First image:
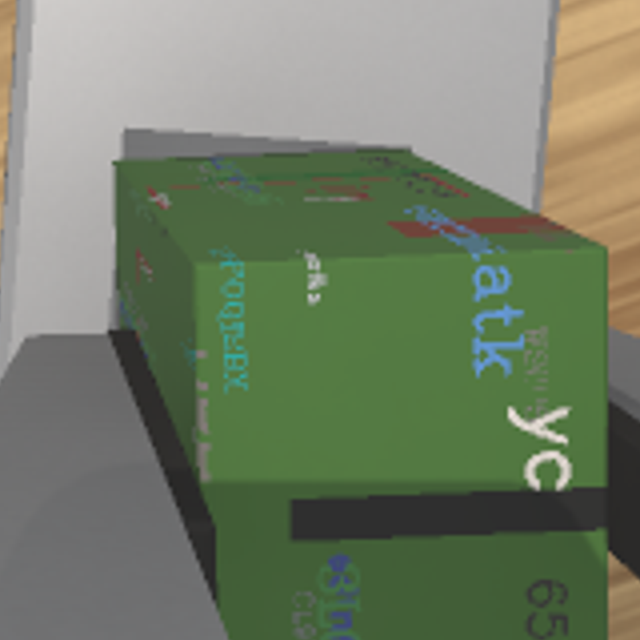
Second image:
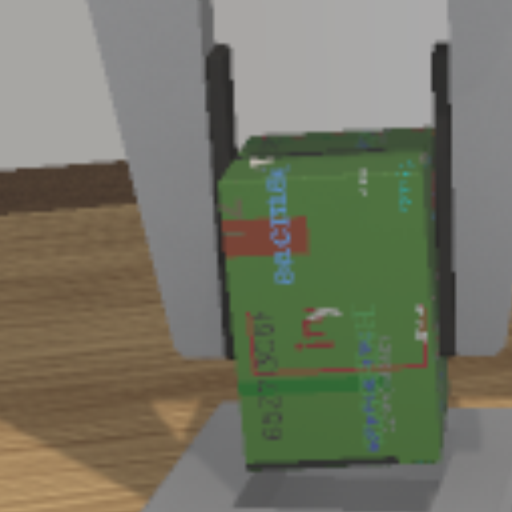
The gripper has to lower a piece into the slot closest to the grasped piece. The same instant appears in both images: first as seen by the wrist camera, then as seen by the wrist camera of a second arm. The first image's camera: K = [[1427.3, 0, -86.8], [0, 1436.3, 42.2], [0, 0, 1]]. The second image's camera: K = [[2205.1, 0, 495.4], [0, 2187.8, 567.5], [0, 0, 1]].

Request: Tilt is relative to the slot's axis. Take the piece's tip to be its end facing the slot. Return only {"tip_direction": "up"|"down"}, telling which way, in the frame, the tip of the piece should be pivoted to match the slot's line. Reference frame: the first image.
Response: {"tip_direction": "down"}
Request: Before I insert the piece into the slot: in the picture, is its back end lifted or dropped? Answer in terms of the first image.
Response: Dropped
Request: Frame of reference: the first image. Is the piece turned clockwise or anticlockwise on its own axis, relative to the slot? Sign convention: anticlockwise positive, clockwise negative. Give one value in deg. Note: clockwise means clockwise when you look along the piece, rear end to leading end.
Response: 6
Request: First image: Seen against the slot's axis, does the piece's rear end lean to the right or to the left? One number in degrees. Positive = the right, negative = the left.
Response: 2
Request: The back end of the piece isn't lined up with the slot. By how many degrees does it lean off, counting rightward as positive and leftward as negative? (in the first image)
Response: +2°
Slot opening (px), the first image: (252,320)
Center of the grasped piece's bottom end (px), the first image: (260,338)
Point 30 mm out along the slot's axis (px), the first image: (331,425)
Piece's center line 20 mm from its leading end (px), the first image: (323,416)
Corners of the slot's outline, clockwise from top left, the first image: (123,127), (411,147), (380,511), (96,488)
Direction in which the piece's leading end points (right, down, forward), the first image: [0.01, -0.09, 1.00]
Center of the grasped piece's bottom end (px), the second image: (352,429)
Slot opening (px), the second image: (352,466)
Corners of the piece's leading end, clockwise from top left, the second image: (273,399), (449,391), (441,463), (246,472)
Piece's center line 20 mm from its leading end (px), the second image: (341,288)
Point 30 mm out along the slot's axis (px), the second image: (343,255)
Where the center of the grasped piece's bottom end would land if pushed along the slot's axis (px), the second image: (354,465)
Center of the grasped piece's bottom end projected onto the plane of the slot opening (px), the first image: (249,323)
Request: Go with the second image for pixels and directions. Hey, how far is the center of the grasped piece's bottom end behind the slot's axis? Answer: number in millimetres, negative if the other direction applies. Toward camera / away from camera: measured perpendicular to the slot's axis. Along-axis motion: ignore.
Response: 0.2
